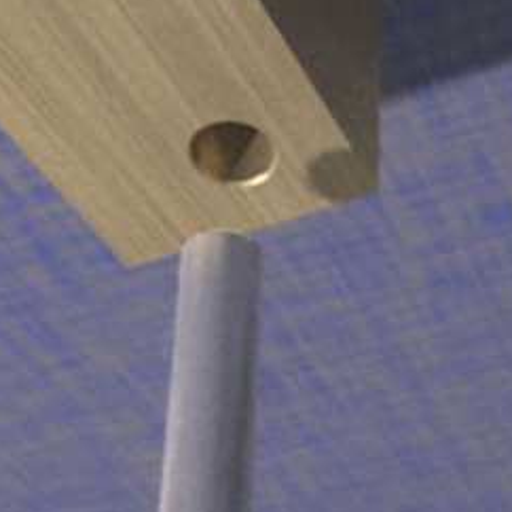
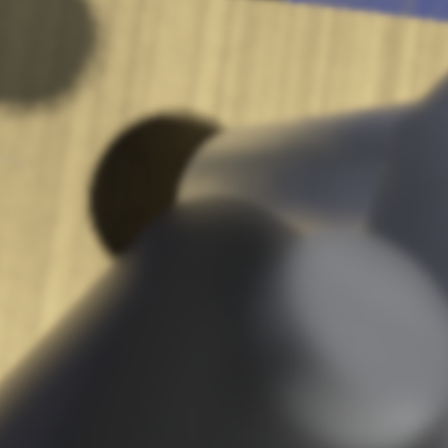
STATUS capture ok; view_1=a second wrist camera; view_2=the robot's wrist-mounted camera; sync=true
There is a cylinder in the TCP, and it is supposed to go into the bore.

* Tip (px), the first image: (223, 247)
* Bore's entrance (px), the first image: (232, 154)
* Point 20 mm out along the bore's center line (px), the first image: (217, 313)
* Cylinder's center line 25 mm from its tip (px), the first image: (208, 486)
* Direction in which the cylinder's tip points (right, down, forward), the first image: [0.01, -0.85, 0.53]
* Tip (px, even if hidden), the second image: (247, 204)
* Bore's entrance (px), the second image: (171, 195)
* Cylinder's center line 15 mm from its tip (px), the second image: (364, 193)
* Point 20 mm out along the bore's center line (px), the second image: (302, 211)
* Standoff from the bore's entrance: 12 mm
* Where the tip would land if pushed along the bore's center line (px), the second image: (171, 195)
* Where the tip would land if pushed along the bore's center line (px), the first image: (232, 154)
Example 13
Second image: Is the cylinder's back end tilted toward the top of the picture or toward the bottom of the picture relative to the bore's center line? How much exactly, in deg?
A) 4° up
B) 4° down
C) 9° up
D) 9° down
A
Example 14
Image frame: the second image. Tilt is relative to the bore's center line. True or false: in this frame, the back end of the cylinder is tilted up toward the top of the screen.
True
